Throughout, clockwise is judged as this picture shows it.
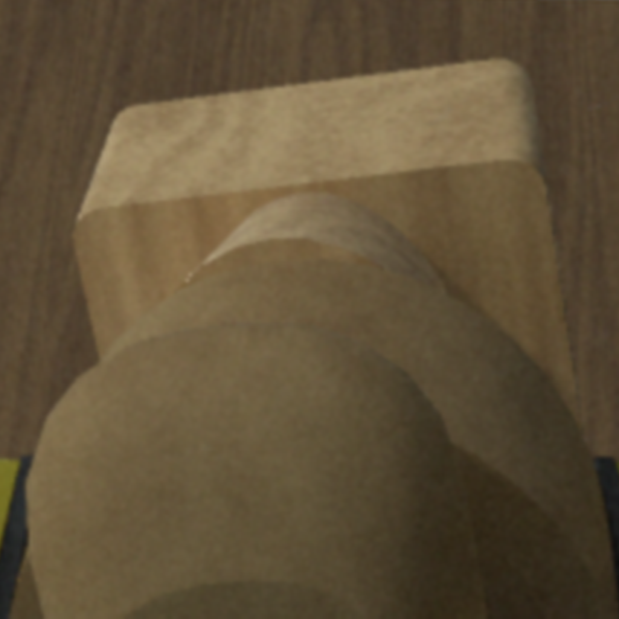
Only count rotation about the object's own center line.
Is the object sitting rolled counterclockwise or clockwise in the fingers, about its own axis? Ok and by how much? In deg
counterclockwise, 10°
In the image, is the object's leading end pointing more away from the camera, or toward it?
away
